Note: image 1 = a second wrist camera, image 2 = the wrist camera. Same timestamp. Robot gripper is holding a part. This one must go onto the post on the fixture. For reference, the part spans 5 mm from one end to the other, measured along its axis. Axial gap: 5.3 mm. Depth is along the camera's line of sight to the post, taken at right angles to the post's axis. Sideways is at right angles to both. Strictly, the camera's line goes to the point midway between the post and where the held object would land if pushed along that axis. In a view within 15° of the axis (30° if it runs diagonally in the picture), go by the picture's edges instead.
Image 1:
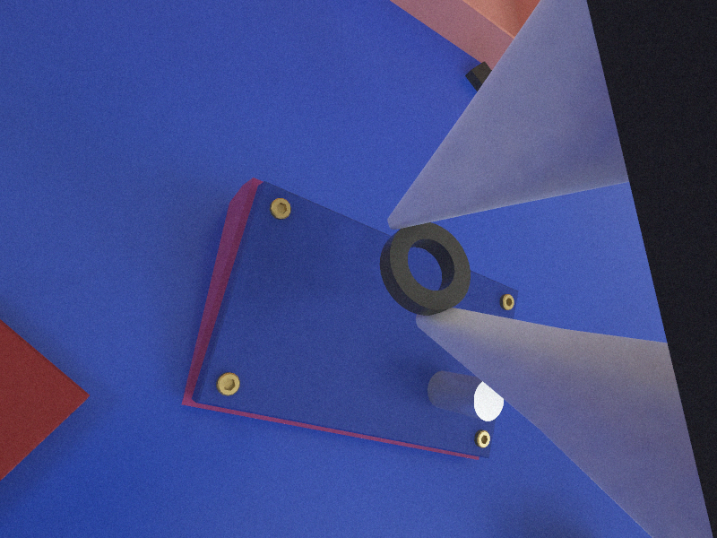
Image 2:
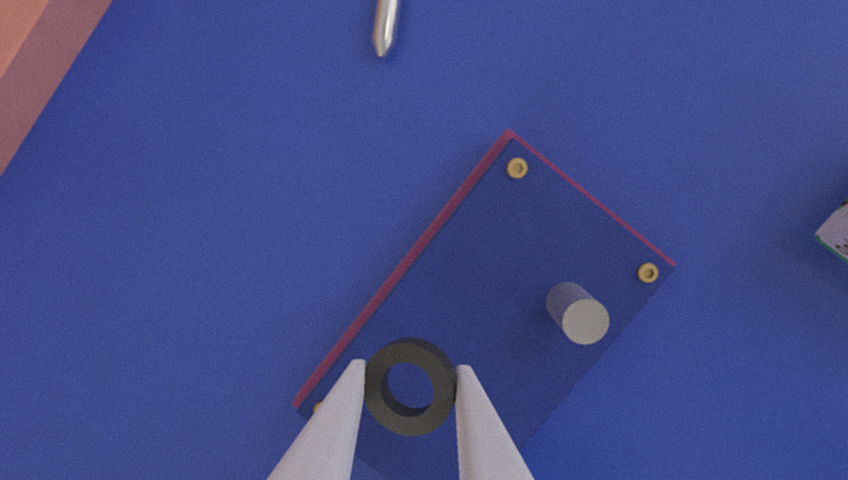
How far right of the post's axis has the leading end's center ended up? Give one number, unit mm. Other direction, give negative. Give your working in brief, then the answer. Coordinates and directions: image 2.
Leading end at (413, 382), post at (585, 321)
Gap along the axis ≈ 5.3 mm
Pushed straight on, it lands at (413, 373)
Its miss has a component of 179.1 px left
Scale that way ≈ 4.31 px/mm
Offset = 179.1 / 4.31 = 41.6 mm
Answer: -41.6
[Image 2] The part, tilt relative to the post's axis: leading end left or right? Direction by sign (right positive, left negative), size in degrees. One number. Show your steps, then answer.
Leading end at (413, 382)
10 mm back along its center line: (399, 398)
If it were straight, that would be at (412, 399)
The difference has a component of 11.8 px left
At about 4.74 px/mm, that's 11.8 / 4.74 = 2.5 mm
Its tail end leans asin(2.5 / 10) = 14° that way, so its leading end points right
Answer: +14
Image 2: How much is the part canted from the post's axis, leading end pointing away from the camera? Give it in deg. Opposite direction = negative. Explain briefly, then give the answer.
Leading end at (413, 382)
10 mm back along its center line: (399, 398)
If it were straight, that would be at (412, 399)
The difference has a component of 5.5 px toward the camera
At about 4.59 px/mm, that's 5.5 / 4.59 = 1.2 mm
Its tail end leans asin(1.2 / 10) = 7° that way, so its leading end points away from the camera
Answer: +7
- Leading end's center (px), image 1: (419, 271)
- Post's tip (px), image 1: (489, 399)
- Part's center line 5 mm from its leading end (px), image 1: (431, 264)
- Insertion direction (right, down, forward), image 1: [-0.50, 0.07, 0.86]
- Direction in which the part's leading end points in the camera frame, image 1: [-0.41, 0.33, 0.85]
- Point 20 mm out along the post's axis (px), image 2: (612, 349)
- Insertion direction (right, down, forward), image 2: [0.00, -0.14, 0.99]
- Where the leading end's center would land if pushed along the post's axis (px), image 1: (406, 273)
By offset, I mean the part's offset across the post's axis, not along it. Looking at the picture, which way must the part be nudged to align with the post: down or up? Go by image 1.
Down
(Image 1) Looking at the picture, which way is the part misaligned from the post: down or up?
Up
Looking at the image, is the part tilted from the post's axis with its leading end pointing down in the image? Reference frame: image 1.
Yes
